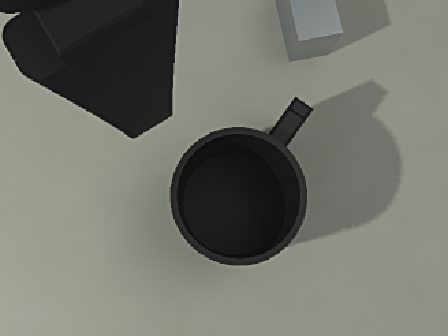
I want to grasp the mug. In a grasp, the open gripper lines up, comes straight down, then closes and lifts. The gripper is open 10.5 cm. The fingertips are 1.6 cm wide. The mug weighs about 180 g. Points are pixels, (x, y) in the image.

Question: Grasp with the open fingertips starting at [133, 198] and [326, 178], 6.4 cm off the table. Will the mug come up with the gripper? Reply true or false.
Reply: true
